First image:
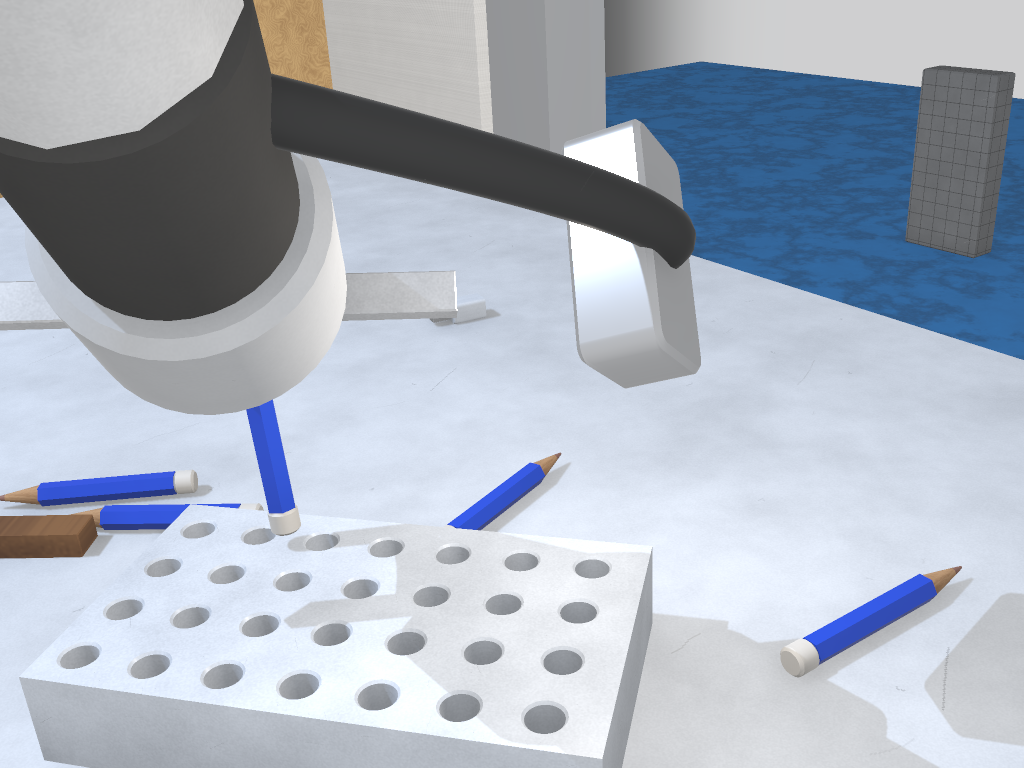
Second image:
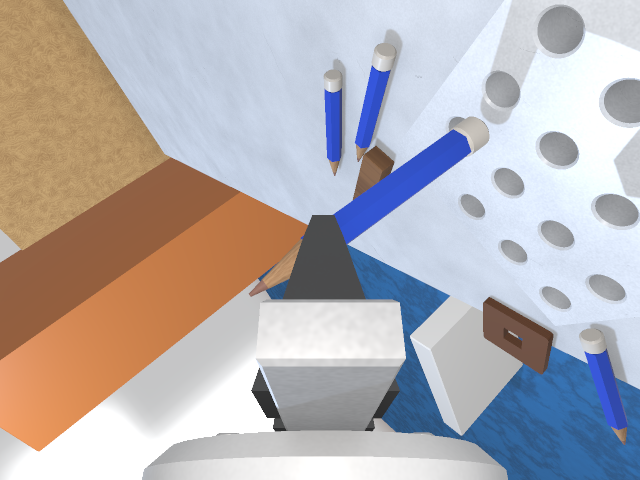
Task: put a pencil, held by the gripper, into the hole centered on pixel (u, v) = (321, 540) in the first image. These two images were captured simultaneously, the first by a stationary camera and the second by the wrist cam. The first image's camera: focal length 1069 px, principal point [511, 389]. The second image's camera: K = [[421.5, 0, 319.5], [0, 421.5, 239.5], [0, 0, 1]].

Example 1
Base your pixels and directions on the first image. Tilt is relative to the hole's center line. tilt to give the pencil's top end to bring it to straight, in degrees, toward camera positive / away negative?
+5°
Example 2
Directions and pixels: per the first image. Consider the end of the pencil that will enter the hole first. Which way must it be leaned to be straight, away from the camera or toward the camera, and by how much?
Away from the camera, 5°
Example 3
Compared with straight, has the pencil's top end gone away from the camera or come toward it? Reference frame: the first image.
Away
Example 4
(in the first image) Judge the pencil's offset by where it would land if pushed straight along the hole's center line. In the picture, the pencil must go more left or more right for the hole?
More right
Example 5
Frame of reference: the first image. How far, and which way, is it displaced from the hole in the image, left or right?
11 mm left
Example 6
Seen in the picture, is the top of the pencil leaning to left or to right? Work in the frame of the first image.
left
